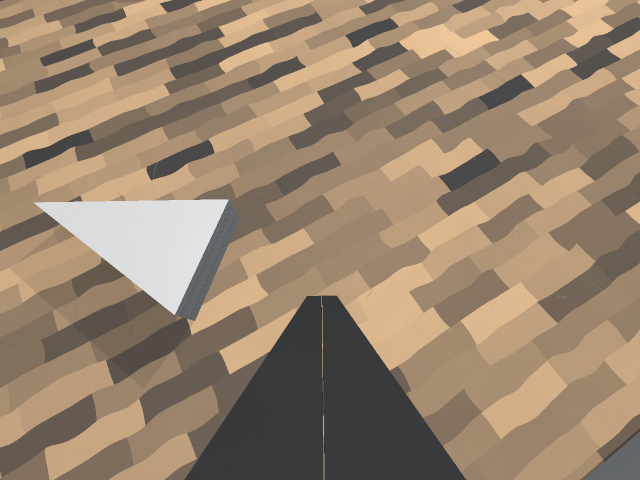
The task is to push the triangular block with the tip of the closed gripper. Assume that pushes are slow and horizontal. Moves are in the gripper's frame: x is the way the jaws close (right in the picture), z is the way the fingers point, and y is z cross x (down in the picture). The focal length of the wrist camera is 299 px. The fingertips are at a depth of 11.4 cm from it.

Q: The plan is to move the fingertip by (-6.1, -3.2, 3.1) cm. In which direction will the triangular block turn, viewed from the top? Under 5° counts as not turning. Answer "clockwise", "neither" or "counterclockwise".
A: counterclockwise

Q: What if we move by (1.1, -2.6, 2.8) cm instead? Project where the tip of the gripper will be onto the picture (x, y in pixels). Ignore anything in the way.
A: (347, 217)
